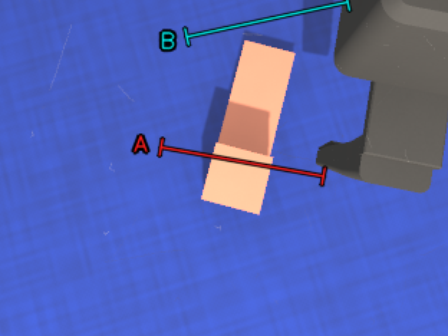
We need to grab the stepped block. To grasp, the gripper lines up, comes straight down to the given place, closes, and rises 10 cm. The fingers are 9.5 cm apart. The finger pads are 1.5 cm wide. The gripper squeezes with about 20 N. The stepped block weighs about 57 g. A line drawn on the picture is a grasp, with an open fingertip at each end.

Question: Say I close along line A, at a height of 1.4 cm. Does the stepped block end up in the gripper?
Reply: Yes
